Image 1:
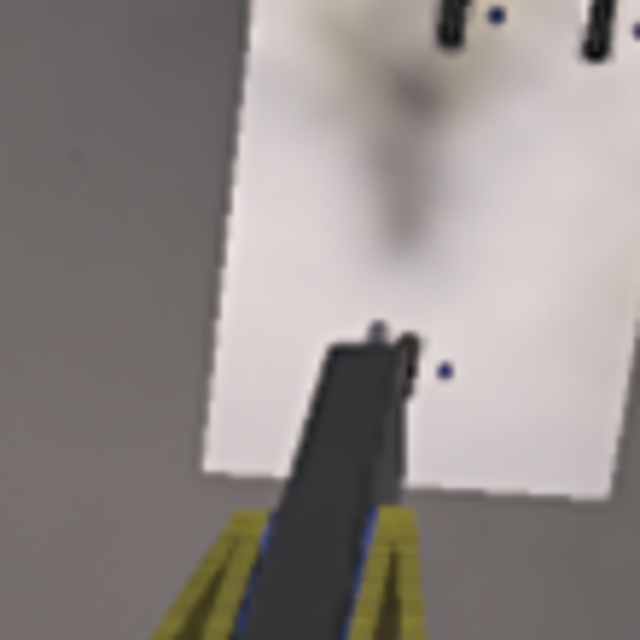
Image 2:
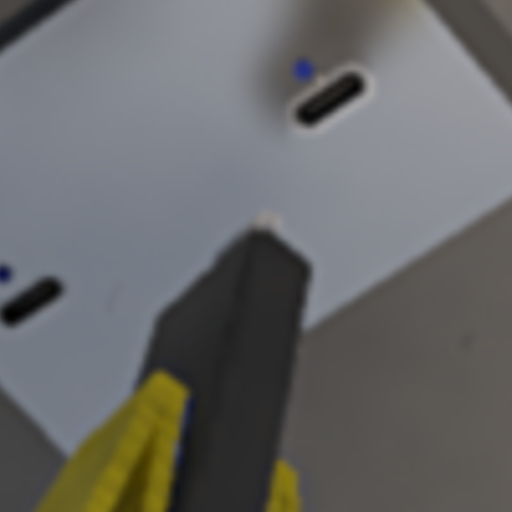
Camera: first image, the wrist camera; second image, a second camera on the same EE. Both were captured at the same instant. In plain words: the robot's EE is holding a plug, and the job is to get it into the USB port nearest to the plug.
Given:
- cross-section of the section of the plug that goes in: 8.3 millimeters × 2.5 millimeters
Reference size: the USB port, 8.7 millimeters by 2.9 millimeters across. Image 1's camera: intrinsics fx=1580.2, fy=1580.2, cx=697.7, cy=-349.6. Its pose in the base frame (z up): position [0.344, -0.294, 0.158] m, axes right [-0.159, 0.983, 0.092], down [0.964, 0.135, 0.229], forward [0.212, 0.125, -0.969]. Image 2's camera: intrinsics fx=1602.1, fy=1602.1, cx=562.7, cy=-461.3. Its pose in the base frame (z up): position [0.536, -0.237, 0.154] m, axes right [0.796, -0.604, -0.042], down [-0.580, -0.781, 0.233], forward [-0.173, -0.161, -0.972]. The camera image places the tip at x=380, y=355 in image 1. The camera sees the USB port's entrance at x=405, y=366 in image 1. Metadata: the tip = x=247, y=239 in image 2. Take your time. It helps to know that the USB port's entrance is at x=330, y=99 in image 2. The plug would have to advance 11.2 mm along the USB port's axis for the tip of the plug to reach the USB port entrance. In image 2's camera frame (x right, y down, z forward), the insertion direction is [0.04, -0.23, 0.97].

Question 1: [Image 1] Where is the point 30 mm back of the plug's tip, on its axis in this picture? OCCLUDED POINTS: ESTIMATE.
x=316, y=616

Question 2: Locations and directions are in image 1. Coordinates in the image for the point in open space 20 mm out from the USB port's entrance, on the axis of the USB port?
x=386, y=510

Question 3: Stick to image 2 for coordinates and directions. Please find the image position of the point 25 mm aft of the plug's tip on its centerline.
x=194, y=452

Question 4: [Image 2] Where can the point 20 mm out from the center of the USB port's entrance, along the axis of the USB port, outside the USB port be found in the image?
x=289, y=228

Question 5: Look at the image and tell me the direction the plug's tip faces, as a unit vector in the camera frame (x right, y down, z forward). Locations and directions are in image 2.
[-0.02, -0.26, 0.96]

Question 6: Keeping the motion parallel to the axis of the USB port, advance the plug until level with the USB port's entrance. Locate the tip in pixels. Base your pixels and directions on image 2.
x=273, y=166

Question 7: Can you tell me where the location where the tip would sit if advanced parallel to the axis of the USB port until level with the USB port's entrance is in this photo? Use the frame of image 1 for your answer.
x=391, y=283

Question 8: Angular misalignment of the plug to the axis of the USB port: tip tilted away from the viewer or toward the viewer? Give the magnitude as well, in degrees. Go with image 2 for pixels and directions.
toward, 0.5 degrees

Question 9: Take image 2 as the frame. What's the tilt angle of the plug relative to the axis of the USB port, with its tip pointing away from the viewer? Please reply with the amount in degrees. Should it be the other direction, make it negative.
-0.5

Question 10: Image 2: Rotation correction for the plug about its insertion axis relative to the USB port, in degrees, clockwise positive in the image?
+8.3

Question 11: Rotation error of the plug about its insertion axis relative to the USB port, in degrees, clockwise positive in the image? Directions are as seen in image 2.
-8.3

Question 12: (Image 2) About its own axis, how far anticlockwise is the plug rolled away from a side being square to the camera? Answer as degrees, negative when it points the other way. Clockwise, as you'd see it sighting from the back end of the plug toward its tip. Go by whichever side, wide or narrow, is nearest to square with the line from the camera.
-29.8

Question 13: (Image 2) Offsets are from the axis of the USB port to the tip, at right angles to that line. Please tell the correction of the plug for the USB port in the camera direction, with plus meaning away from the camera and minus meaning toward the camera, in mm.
-9.4 mm

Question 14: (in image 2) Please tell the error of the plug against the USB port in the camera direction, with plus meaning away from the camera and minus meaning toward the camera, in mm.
+9.4 mm

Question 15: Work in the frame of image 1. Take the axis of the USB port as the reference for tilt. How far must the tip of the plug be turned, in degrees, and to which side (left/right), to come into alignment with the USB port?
3.5 degrees, left

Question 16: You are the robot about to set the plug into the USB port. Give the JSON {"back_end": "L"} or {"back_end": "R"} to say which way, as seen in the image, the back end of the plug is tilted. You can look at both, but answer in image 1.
{"back_end": "L"}

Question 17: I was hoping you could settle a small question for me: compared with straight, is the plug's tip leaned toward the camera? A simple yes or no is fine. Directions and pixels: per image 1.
Yes

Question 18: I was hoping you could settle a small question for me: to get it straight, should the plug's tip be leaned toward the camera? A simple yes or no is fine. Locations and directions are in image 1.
No

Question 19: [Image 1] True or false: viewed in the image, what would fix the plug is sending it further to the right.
True
